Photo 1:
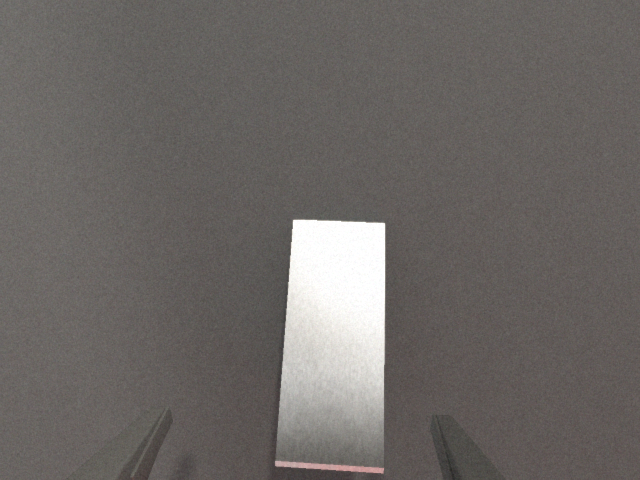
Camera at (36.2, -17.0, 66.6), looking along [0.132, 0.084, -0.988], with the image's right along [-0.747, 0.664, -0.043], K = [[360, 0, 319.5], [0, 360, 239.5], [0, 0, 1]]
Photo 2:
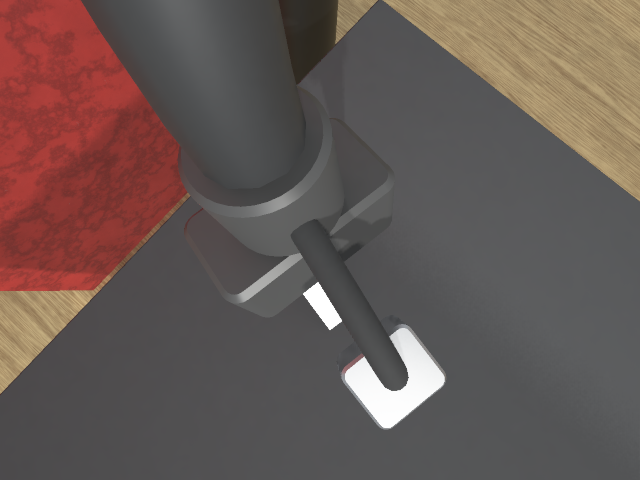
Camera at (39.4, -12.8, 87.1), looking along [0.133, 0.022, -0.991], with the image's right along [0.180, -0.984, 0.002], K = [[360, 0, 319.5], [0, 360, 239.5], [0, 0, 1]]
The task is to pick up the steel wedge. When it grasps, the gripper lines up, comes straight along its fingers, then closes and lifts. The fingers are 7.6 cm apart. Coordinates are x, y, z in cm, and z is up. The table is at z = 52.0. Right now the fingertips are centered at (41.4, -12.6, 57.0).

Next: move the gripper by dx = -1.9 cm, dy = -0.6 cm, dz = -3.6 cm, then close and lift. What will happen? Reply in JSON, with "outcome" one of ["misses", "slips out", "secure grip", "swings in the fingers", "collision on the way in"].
{"outcome": "secure grip"}

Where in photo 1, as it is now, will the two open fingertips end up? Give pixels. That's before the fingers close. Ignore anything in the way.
(236, 314) and (435, 318)
